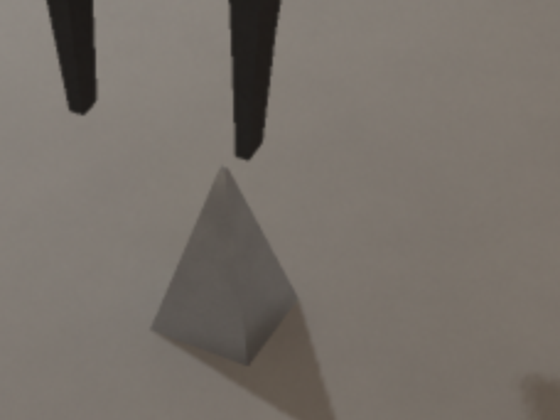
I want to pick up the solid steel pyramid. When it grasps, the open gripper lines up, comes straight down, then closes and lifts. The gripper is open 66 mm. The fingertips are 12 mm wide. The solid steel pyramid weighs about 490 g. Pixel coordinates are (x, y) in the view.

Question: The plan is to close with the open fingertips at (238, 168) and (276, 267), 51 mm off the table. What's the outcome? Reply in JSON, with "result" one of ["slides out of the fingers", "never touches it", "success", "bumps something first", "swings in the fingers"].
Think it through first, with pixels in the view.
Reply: Way in: clear.
The fingers overlap it by 12 mm from their tips.
They meet a corner or a slope.
That's too steep for friction to hold.
Answer: {"result": "slides out of the fingers"}
